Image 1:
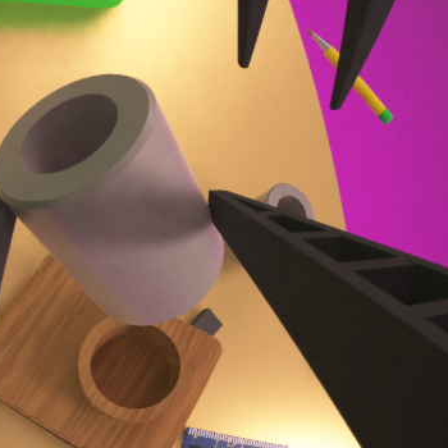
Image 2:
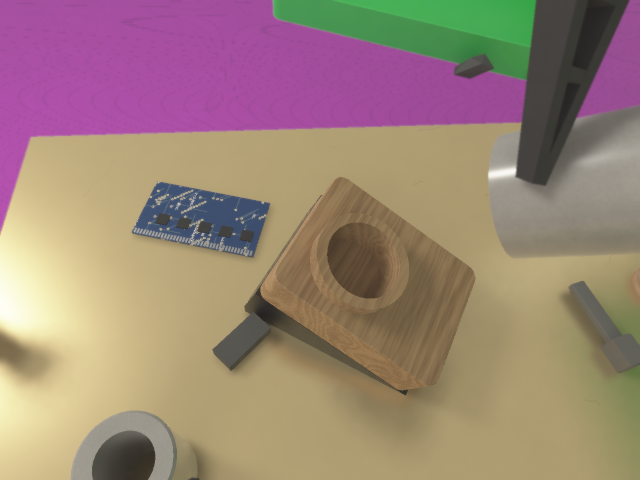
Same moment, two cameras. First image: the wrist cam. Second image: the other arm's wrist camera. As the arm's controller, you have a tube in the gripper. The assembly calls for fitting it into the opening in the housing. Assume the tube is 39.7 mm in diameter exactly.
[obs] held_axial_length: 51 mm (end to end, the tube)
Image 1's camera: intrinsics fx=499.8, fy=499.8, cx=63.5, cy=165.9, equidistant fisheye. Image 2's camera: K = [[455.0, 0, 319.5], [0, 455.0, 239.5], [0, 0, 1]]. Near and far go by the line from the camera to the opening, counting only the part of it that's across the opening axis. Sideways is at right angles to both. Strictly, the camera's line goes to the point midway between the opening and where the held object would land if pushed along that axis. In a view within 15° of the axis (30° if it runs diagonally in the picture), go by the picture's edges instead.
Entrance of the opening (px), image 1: (136, 364)
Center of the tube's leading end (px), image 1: (154, 261)
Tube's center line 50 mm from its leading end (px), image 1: (70, 135)
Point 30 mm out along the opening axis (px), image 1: (146, 349)
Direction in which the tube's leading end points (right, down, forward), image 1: [0.48, 0.66, 0.58]
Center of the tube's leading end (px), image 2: (511, 196)
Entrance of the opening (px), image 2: (364, 259)
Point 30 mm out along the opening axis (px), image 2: (394, 236)
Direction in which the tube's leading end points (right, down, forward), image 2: [-0.76, 0.07, 0.65]
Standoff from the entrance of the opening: 92.2 mm
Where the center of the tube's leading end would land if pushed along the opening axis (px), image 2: (378, 281)
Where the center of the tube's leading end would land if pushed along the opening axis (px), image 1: (120, 341)

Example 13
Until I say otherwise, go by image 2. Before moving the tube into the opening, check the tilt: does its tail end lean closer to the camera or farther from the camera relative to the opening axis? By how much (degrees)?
Farther, 18 deg

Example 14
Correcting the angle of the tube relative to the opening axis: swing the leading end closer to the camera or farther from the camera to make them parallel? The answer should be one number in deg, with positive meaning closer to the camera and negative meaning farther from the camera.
-18

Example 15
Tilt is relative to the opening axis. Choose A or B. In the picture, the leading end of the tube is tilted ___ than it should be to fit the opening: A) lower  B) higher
B

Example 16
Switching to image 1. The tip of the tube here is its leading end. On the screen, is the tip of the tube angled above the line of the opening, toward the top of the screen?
No

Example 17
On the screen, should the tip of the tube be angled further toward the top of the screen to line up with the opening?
Yes
